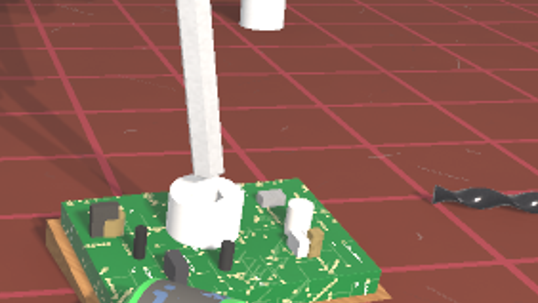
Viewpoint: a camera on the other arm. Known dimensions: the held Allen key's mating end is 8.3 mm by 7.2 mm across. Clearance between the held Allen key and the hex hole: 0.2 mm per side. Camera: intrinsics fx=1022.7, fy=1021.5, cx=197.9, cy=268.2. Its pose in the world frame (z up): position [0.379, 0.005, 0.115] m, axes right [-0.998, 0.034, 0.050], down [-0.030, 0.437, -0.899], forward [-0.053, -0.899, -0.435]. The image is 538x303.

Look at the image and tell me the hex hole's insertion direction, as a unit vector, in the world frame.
[0.05, -0.14, -0.99]

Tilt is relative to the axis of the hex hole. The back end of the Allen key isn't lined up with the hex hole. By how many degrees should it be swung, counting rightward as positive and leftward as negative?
+11°

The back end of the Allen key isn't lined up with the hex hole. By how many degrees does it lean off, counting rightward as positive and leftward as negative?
-11°

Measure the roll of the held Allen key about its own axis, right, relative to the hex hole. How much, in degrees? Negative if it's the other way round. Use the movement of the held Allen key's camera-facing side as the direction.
-14

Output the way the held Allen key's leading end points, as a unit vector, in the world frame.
[-0.14, -0.06, -0.99]

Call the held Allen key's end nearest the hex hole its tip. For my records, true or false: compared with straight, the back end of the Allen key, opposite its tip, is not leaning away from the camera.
False

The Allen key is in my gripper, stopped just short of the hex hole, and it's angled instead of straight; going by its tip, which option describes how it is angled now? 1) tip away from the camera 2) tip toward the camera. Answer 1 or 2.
2

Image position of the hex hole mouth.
(207, 191)

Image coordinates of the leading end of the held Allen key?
(208, 172)

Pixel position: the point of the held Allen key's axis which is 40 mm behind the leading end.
(194, 12)

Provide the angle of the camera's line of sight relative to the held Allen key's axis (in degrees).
66°

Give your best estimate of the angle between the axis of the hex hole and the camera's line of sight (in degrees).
61°

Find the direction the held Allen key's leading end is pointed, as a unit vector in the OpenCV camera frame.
[0.09, 0.87, 0.49]

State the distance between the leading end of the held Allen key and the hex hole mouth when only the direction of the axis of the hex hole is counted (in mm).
4.9 mm

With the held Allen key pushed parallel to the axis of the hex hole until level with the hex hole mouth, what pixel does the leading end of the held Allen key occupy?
(206, 189)

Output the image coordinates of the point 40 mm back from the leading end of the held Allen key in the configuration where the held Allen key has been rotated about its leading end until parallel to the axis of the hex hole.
(228, 16)

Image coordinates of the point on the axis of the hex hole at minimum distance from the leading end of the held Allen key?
(209, 174)
